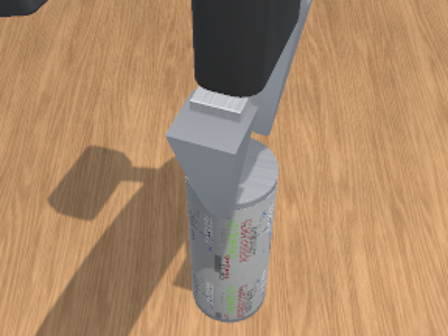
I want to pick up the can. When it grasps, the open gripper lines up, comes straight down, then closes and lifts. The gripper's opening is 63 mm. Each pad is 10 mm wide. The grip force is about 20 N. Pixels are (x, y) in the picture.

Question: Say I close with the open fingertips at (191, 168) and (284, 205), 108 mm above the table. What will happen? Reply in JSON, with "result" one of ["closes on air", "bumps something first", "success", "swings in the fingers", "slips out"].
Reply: {"result": "success"}
